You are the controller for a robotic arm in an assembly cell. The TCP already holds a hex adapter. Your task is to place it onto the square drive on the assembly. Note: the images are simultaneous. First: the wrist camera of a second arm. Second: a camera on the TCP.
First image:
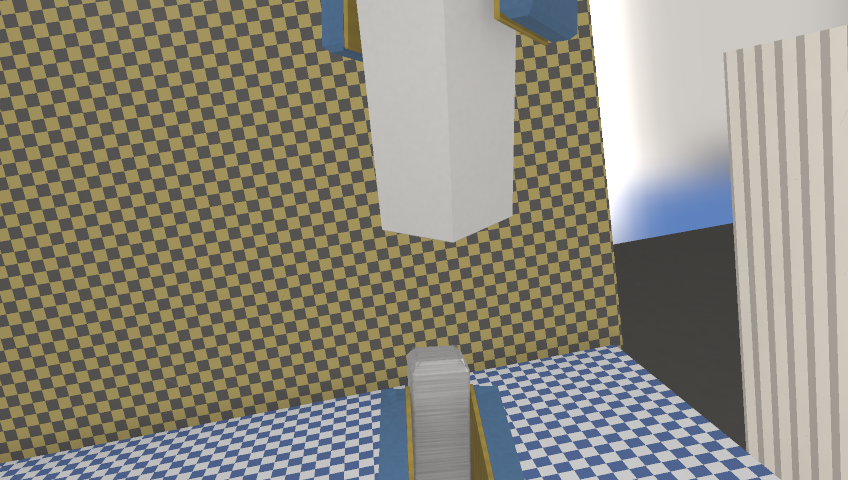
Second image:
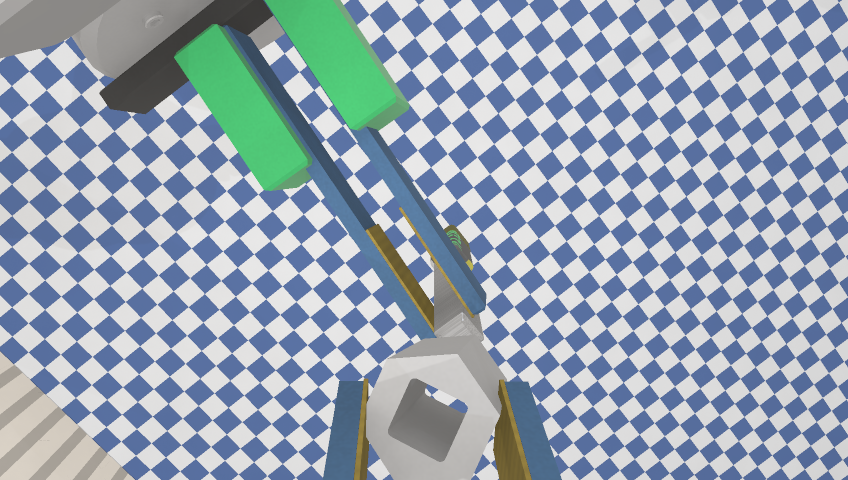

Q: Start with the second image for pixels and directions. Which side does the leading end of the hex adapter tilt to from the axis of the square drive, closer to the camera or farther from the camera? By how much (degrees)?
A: 20° farther
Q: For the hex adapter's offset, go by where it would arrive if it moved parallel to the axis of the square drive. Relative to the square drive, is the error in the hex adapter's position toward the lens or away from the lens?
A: Toward the lens
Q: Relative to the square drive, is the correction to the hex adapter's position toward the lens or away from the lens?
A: Away from the lens
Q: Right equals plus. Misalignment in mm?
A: -2.1 mm
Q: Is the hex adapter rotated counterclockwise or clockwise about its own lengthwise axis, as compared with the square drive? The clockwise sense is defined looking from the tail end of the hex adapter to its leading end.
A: Counterclockwise
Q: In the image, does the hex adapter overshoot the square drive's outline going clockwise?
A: No.
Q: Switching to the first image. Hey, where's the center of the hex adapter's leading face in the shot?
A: [442, 206]
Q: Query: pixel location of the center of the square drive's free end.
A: [437, 353]
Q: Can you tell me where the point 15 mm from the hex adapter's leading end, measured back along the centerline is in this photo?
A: [438, 114]
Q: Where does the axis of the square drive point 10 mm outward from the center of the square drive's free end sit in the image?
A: [435, 295]
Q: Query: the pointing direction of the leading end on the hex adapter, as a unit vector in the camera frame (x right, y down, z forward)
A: [0.06, 0.85, 0.52]
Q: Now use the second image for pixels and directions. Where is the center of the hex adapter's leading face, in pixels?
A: [454, 382]
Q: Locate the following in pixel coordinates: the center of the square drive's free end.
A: [459, 338]
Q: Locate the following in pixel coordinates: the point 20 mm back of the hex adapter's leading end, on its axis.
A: [440, 401]
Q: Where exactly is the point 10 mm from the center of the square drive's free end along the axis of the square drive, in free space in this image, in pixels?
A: [461, 356]
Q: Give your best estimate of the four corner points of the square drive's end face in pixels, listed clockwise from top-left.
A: [437, 336], [462, 318], [481, 341], [456, 358]
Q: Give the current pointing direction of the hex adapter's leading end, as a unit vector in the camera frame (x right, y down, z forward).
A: [0.17, 0.07, 0.98]
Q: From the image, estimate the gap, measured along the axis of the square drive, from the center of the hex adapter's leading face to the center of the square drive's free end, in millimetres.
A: 24.9
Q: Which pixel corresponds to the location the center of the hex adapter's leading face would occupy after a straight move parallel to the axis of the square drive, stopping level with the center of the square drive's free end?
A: [450, 334]
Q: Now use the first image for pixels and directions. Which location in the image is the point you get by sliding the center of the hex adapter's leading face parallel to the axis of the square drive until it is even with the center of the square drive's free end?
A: [445, 357]
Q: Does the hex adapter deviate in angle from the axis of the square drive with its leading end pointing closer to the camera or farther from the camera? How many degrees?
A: 21° farther
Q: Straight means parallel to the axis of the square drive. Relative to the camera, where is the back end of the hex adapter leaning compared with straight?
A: Toward the camera
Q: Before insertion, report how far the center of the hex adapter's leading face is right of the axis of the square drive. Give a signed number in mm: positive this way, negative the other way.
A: 1.4
